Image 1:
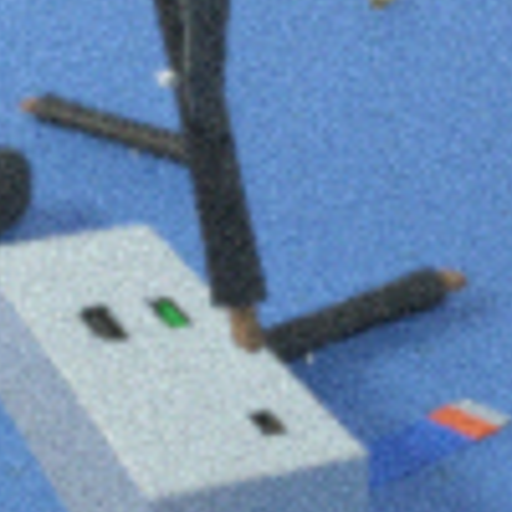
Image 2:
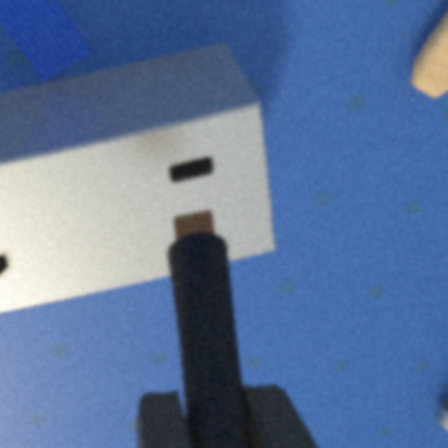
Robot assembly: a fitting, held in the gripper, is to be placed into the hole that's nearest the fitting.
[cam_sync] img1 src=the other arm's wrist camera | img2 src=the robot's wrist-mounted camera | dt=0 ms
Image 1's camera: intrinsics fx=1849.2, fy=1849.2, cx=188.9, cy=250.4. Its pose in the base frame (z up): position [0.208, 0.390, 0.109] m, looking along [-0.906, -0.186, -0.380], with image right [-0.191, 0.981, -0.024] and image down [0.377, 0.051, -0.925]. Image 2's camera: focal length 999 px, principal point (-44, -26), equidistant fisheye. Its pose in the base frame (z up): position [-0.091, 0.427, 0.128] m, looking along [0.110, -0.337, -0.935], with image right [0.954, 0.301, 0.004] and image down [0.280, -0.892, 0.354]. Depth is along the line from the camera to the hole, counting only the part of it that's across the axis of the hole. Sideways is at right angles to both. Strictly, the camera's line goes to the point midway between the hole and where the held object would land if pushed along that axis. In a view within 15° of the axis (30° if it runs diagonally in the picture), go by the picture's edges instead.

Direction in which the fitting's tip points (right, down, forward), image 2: [0.09, -0.49, 0.86]
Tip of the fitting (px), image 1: (249, 346)
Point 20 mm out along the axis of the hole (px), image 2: (218, 236)
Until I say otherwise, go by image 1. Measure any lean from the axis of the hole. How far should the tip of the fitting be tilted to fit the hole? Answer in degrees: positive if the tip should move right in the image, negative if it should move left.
-10°
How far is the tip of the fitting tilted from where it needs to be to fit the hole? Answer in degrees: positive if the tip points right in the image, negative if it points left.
+10°
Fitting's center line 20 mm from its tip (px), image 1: (223, 214)
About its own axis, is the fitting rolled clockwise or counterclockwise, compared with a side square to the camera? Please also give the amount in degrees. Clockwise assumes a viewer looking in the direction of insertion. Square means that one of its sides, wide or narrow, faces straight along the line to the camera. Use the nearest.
Hard to tell from this view: probably between 18° clockwise and 34° counterclockwise. A closer look or another angle would help.
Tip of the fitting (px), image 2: (193, 217)
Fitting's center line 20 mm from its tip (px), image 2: (204, 309)
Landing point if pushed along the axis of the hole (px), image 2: (179, 180)
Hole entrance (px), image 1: (267, 422)
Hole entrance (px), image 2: (191, 169)
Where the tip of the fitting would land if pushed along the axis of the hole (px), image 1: (250, 418)
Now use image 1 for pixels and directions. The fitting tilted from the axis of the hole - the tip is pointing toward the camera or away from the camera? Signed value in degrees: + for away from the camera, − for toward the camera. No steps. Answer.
-4
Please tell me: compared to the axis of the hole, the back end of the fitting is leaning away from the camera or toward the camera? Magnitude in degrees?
Away, 4°
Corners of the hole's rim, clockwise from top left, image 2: (169, 166), (211, 156), (213, 172), (172, 182)
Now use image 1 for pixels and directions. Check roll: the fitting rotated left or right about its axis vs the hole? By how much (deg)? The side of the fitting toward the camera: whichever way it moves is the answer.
Right, 3°
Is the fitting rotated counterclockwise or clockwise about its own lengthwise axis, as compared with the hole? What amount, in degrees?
Counterclockwise, 3°
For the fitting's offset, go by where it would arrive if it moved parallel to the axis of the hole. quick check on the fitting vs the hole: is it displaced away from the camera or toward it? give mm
away from the camera, 1.6 mm
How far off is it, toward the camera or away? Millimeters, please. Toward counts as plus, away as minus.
-1.6 mm
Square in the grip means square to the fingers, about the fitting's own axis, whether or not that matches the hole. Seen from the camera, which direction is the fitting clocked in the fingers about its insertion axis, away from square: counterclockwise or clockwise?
counterclockwise
